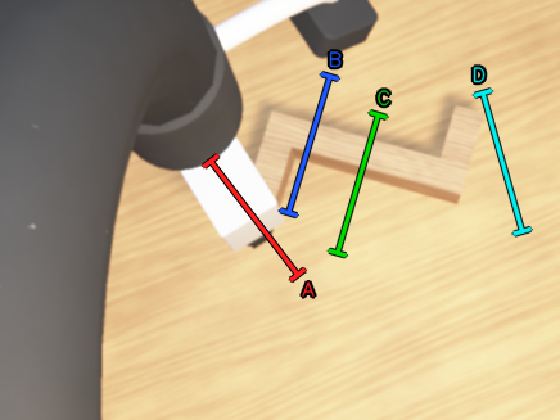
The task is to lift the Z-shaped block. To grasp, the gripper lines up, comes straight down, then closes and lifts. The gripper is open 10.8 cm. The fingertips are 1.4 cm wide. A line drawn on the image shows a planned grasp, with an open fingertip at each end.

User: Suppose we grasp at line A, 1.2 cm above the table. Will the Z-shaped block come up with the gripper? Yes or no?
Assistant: No
